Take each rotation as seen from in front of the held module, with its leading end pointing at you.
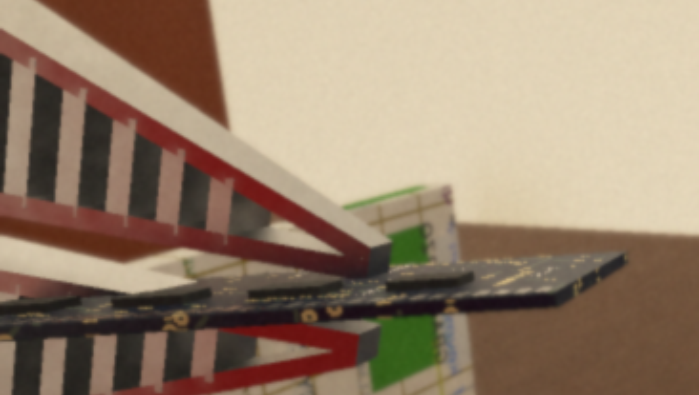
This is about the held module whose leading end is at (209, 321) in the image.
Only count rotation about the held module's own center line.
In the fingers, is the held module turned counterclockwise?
Yes

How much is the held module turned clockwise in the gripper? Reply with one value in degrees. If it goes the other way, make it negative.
-15
